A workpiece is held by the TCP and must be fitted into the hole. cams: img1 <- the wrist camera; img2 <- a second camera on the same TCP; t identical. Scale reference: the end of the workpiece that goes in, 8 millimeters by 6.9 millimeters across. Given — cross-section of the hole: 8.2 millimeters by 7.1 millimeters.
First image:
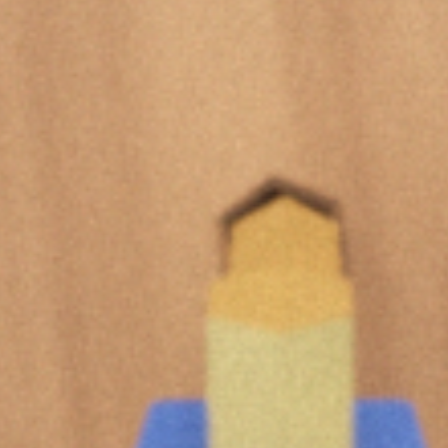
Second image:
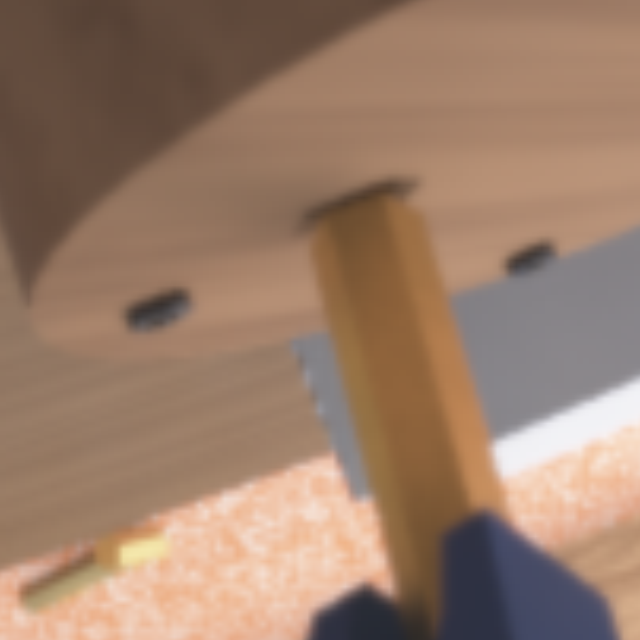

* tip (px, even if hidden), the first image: (285, 250)
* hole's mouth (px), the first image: (283, 248)
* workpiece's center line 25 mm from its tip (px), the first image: (282, 429)
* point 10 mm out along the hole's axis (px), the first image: (298, 255)
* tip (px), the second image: (364, 224)
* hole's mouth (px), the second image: (357, 206)
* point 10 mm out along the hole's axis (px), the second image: (411, 342)
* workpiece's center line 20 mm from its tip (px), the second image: (435, 486)
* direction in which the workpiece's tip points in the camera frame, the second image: [-0.25, -0.77, 0.59]
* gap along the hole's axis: 1.3 mm
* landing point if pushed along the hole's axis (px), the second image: (357, 206)
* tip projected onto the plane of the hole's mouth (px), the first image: (283, 249)

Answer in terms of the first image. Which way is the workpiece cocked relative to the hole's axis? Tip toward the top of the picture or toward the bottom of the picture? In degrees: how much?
up, 20°

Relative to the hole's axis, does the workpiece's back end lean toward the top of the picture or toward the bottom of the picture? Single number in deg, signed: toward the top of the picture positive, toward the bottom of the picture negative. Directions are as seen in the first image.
-20

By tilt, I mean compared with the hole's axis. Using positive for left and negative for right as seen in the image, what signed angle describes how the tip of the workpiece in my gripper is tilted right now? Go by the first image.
-6°

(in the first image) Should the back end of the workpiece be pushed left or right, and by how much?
Right, 6°

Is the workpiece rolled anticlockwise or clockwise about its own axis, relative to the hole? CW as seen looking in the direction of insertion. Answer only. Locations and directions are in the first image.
clockwise

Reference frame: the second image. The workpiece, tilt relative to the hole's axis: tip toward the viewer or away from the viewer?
away

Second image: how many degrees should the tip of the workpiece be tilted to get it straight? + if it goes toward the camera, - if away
+21°
